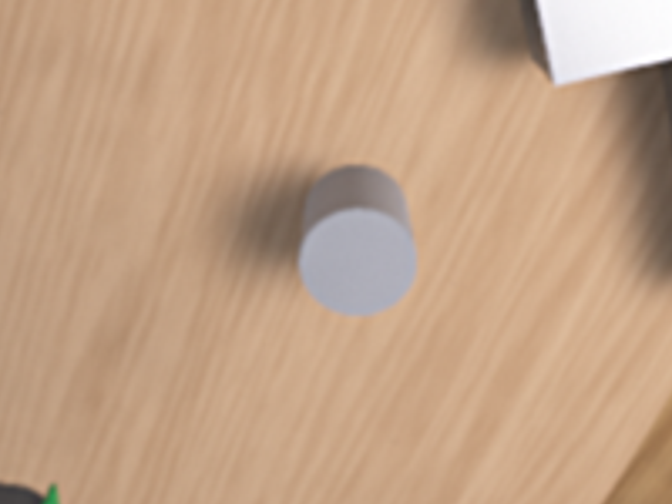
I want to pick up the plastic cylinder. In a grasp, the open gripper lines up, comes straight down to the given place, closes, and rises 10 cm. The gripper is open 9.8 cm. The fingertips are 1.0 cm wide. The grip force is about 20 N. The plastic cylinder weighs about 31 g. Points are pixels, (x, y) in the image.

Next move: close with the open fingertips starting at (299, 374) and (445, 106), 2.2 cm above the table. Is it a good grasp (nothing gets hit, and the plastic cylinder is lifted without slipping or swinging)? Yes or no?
Yes
